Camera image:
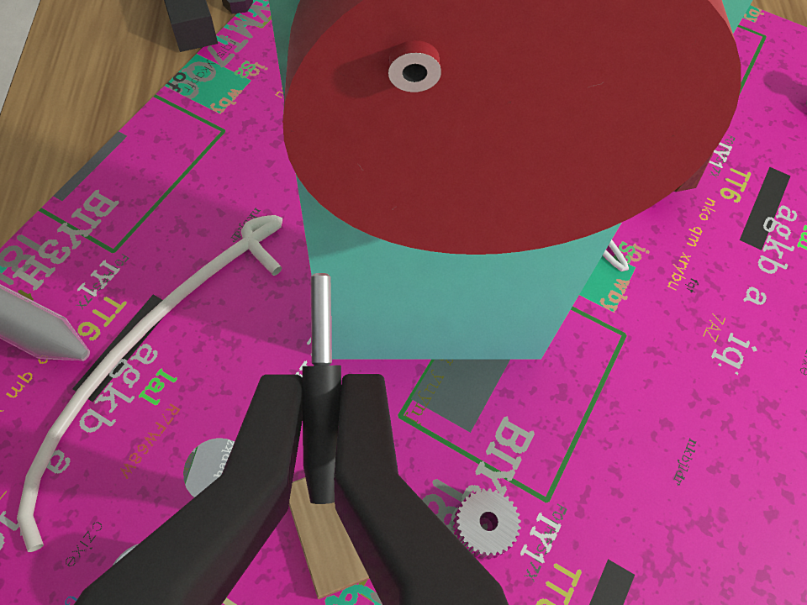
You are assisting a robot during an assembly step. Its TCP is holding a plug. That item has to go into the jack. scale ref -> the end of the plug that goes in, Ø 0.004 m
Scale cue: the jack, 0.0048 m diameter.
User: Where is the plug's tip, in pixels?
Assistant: (320, 274)

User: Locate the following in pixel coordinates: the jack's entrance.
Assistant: (414, 72)

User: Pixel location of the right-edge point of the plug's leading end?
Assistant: (327, 273)

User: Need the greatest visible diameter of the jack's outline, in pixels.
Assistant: 25 px

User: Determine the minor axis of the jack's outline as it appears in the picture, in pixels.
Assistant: 19 px

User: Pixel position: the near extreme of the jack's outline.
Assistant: (415, 63)

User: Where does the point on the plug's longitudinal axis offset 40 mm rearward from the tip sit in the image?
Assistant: (322, 481)

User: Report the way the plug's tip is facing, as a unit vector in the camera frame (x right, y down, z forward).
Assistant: [-0.02, -0.99, 0.11]

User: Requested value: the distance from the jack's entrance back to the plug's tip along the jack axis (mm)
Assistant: 30.4 mm

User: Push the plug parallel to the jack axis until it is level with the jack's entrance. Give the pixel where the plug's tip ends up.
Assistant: (325, 151)

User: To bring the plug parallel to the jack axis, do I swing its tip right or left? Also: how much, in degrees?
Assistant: Right, 1.4°

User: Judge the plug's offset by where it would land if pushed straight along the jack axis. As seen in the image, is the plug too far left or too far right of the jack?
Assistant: Too far left

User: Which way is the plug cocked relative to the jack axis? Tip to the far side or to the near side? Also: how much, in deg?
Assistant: Near side, 20.6°

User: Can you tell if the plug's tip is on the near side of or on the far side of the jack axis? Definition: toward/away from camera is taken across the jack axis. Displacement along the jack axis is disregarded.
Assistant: Far side

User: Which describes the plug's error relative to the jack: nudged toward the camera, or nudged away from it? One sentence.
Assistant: It's nudged away from the camera.
